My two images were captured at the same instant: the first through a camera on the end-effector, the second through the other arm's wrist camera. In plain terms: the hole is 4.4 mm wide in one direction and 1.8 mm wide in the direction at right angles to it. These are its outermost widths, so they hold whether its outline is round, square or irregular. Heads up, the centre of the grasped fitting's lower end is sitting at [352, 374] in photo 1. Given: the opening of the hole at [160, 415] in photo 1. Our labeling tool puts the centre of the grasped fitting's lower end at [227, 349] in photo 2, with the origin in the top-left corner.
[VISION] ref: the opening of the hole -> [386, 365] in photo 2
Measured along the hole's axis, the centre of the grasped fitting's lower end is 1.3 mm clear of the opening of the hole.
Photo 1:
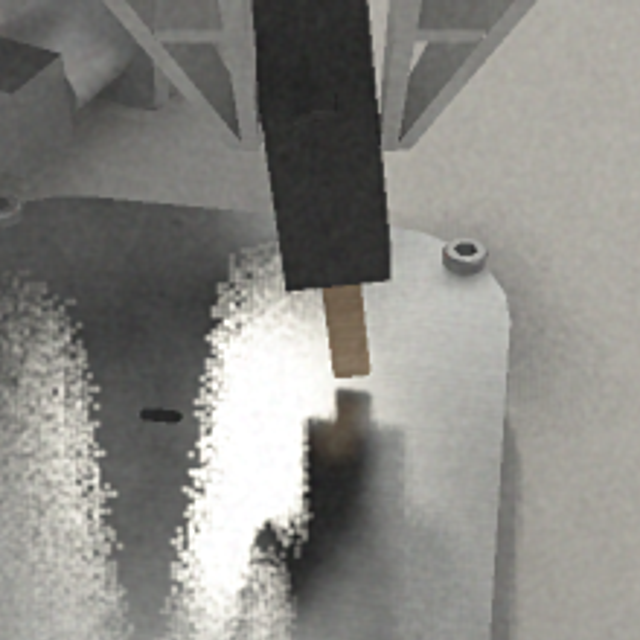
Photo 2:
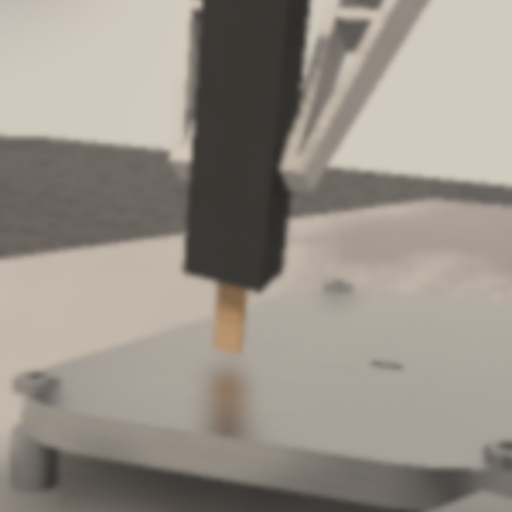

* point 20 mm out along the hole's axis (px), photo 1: [143, 235]
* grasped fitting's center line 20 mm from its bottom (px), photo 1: [327, 169]
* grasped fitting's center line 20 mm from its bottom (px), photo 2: [240, 198]
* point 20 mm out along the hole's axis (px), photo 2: [393, 204]
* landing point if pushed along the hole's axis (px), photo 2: [226, 359]
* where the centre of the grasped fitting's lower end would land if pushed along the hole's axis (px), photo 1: [351, 385]
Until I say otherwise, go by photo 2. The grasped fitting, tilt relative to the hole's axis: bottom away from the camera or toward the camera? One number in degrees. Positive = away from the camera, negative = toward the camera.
16.6
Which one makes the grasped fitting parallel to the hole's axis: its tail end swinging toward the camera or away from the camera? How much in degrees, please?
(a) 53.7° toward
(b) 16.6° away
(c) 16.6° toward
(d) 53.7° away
b
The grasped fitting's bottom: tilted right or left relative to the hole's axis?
left
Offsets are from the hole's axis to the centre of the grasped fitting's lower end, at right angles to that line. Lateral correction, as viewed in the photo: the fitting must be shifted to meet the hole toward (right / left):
Right
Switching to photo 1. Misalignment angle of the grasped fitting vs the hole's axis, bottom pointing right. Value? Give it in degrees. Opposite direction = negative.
8.0
